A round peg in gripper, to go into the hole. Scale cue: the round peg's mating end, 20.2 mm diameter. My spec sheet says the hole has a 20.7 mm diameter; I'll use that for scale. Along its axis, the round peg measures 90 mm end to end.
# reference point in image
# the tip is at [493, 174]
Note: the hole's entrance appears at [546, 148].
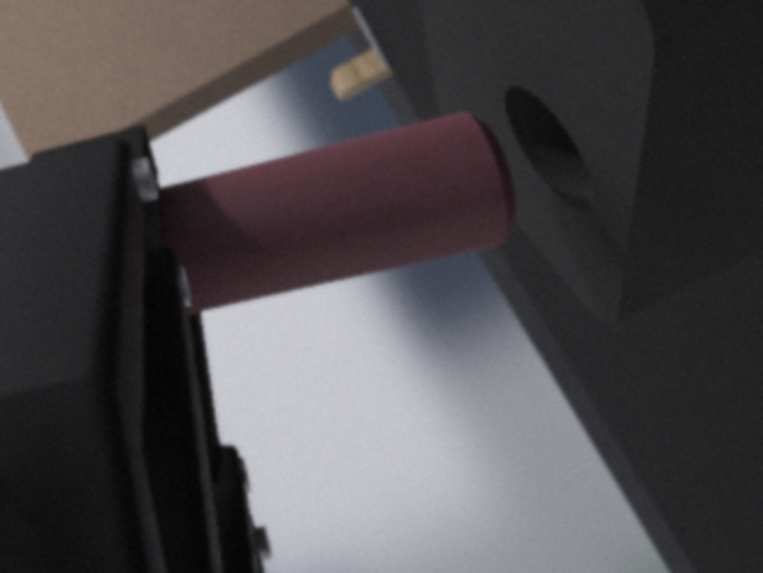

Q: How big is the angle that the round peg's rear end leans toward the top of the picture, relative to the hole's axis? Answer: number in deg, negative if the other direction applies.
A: 14
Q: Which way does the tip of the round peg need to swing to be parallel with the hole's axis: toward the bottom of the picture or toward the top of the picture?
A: Up
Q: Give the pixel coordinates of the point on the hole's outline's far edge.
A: [527, 158]
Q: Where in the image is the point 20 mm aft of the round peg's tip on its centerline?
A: [357, 207]
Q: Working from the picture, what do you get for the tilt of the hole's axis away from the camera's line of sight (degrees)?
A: 72
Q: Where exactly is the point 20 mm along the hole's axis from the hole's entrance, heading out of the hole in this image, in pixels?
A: [421, 212]
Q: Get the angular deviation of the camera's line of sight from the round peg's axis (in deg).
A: 75
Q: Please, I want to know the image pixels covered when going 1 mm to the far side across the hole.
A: 2.3
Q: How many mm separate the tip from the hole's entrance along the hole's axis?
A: 8.3 mm
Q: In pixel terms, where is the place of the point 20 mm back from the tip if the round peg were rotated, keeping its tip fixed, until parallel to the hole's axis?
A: [370, 238]
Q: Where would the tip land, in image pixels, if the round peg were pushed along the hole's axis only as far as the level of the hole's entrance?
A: [546, 147]
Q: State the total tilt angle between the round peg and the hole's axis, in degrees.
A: 14
